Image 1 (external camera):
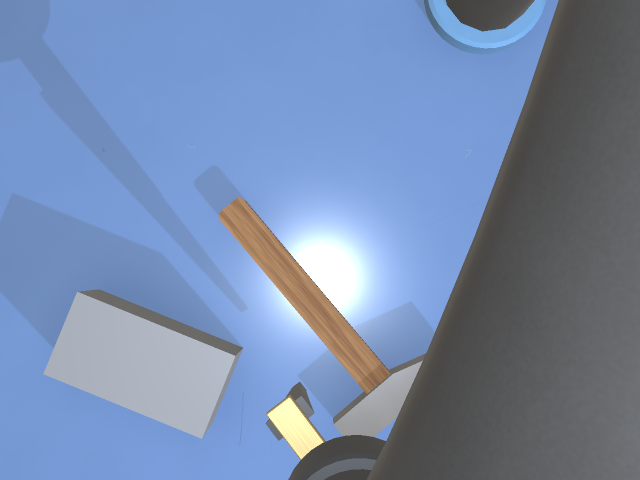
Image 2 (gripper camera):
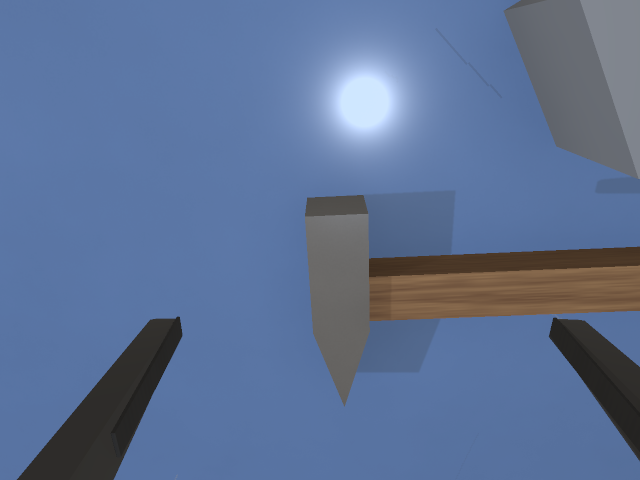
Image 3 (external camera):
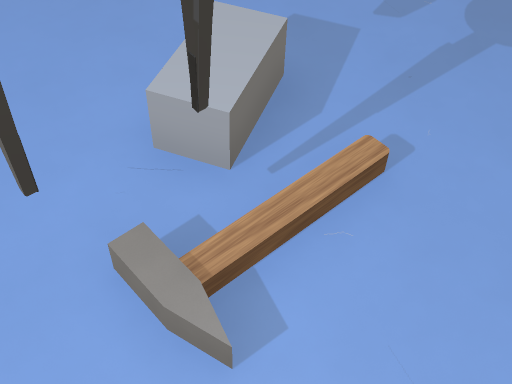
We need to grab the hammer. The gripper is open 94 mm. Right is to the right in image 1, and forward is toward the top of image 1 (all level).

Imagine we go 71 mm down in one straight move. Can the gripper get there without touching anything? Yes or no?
Yes
